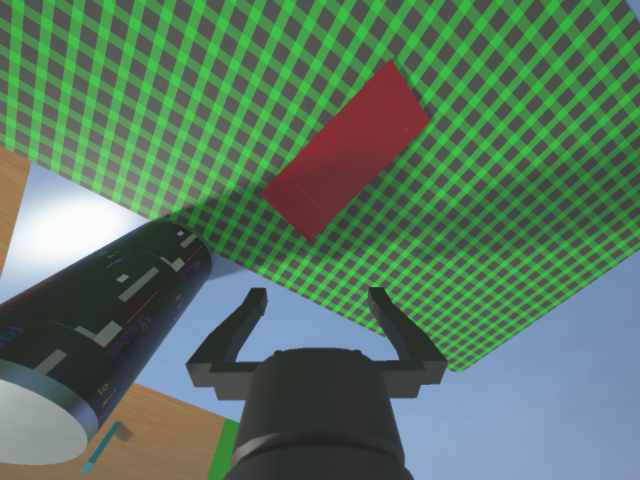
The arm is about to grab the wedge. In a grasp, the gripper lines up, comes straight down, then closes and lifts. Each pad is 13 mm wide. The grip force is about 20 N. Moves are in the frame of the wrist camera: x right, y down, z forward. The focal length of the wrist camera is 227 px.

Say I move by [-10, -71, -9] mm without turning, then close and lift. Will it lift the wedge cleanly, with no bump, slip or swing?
No
